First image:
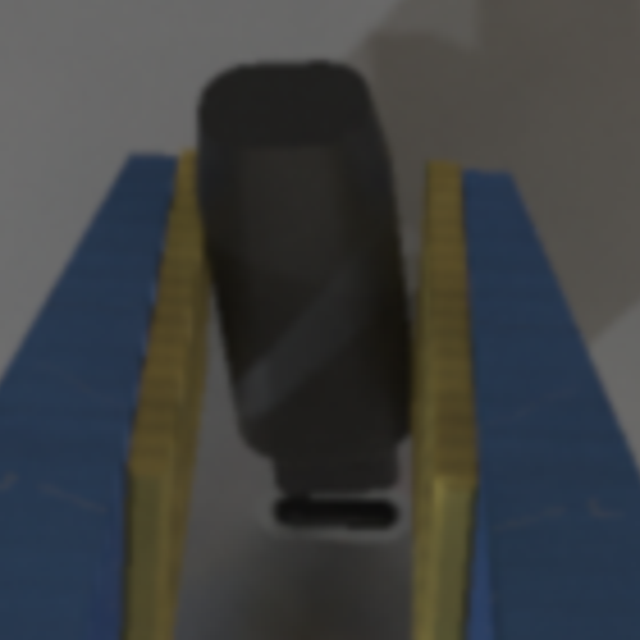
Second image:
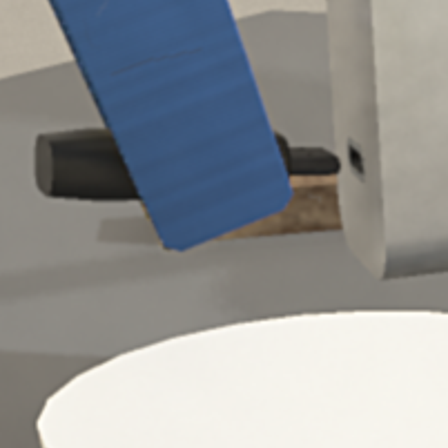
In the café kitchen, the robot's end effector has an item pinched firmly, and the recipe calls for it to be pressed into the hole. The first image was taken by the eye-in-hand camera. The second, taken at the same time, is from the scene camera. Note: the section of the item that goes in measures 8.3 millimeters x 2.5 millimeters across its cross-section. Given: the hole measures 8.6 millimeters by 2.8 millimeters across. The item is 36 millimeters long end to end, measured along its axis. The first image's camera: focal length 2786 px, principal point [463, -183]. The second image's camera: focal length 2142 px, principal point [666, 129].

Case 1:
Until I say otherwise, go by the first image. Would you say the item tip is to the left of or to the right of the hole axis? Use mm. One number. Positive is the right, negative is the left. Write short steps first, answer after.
Tip at [338, 480], hole at [335, 512]
Gap along the axis ≈ 3.3 mm
Pushed straight in, it lands at [335, 514]
Its miss has a component of 0.0 px to the left
Scale that way ≈ 15.07 px/mm
Offset = 0.0 / 15.07 = 0.0 mm
=> 0.0

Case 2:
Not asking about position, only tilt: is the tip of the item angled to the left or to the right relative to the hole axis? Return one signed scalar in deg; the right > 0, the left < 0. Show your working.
Tip at [338, 480]
30 mm back along its center line: [293, 172]
If it were straight, that would be at [361, 131]
The difference has a component of 64.2 px to the left
At about 16.9 px/mm, that's 64.2 / 16.9 = 3.8 mm
Its tail end leans asin(3.8 / 30) = 7° that way, so its tip points to the right
=> 7

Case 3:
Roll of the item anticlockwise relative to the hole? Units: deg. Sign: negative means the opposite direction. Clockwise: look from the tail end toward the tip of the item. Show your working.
Across its tip, its midline runs from [276, 482] to [400, 477]
Matched to the hole, that would run from [276, 483] to [400, 477]
So it's rolled about 1° clockwise
=> -1

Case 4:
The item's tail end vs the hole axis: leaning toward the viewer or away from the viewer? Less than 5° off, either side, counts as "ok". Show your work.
If it were straight, the item would be seen about 43° from end-on
It's seen about 36° from end-on
Its tail end leans 43 - 36 = 7° toward the viewer, so its tip points away from the viewer
=> Toward
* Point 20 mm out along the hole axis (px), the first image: [350, 292]
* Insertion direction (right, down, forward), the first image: [-0.07, 0.83, 0.56]
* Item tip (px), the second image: [330, 160]
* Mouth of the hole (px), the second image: [355, 159]
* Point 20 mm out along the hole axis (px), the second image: [197, 175]
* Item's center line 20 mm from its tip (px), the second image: [174, 163]
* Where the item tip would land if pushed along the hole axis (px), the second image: [355, 158]
